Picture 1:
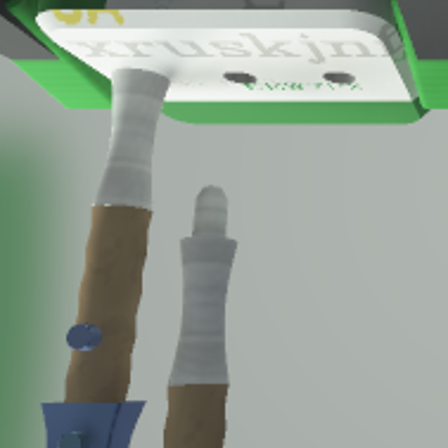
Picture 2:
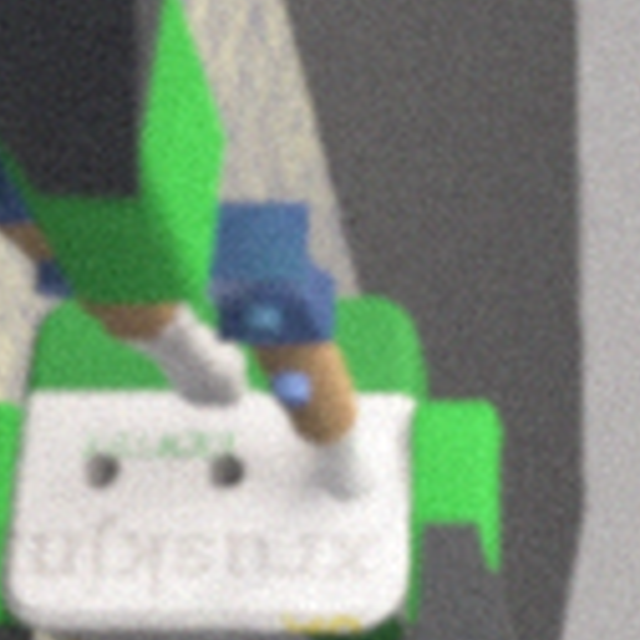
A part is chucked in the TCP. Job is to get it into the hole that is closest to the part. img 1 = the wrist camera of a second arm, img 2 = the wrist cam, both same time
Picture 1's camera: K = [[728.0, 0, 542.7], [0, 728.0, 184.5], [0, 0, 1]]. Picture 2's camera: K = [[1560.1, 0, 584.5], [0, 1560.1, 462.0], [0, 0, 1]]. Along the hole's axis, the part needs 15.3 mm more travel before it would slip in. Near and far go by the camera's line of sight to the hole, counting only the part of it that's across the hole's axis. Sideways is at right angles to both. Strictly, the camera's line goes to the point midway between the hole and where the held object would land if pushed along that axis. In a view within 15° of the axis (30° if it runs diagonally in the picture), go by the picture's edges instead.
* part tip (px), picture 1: (212, 188)
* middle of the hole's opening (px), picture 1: (240, 77)
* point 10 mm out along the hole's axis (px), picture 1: (233, 145)
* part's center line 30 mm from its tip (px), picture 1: (196, 410)
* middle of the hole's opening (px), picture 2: (226, 471)
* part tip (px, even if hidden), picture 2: (231, 395)
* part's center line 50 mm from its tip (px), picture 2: (26, 192)
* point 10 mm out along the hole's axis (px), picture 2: (205, 442)
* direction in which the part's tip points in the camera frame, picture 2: [0.08, 0.25, 0.96]
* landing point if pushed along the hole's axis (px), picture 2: (260, 445)
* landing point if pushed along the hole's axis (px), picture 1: (224, 86)
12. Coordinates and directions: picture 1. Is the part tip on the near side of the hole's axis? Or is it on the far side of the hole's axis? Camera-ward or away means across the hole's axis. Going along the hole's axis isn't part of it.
far side
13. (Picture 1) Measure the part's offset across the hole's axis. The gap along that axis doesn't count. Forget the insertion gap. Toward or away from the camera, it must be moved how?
Toward the camera
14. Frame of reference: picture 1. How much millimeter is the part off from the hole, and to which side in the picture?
2.0 mm to the left
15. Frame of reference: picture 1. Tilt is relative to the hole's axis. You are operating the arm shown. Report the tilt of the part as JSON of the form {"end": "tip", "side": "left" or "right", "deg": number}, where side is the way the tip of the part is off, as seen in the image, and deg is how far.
{"end": "tip", "side": "left", "deg": 2}
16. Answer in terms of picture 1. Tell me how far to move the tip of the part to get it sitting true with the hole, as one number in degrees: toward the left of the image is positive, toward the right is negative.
-2°
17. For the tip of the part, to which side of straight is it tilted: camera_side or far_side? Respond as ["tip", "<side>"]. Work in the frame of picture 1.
["tip", "far_side"]
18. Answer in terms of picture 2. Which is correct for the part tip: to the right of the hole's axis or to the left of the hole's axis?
right
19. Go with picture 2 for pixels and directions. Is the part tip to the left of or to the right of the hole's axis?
right
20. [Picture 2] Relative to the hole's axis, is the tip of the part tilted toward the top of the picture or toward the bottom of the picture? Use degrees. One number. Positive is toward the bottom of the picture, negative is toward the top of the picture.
-4
